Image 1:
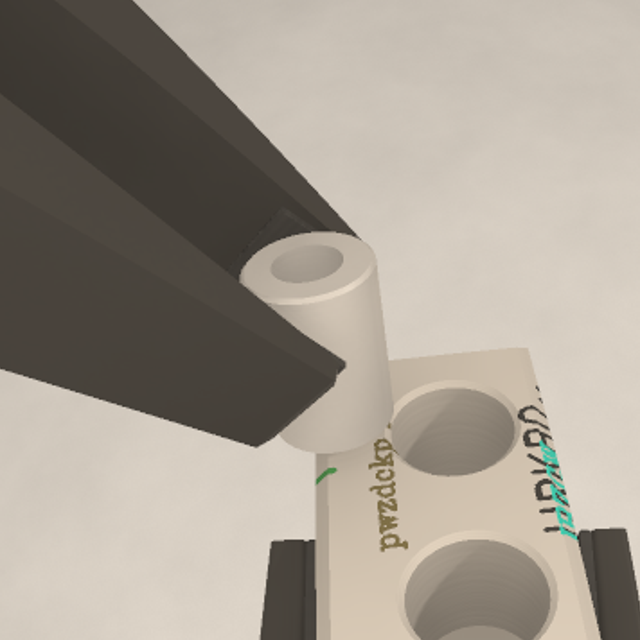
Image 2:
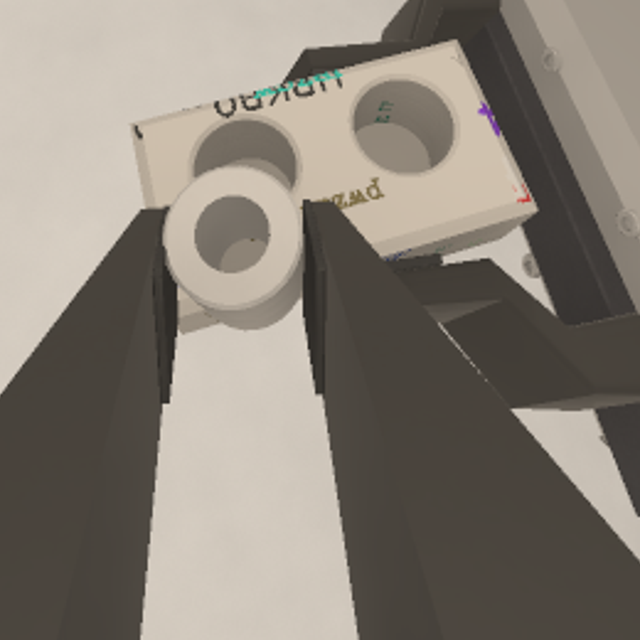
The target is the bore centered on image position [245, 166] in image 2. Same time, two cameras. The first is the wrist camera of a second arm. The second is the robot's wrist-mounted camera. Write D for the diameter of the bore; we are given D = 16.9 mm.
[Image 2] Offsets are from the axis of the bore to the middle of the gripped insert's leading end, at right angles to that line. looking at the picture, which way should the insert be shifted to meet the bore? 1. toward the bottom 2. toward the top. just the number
2
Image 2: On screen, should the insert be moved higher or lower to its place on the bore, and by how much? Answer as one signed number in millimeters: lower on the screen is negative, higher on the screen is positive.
+16 mm
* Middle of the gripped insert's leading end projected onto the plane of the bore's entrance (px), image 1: (335, 421)
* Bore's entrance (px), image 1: (452, 425)
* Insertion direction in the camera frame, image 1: [0.09, 0.63, 0.77]
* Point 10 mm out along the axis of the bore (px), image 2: (242, 145)
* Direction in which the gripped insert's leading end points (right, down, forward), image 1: [0.08, 0.67, 0.74]
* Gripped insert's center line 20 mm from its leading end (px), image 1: (311, 289)
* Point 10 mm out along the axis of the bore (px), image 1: (448, 369)
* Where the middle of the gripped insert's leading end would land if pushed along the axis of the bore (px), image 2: (249, 271)
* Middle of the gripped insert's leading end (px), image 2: (249, 269)
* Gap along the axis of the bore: 2 mm
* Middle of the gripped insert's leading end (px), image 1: (333, 411)
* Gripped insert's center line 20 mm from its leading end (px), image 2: (235, 240)
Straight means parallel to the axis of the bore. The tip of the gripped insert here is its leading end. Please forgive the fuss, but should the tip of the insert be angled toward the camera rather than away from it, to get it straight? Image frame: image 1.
No
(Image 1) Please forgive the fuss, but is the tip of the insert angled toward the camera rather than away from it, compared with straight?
Yes
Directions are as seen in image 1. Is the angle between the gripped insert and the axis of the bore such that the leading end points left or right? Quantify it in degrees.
Left, 1 deg
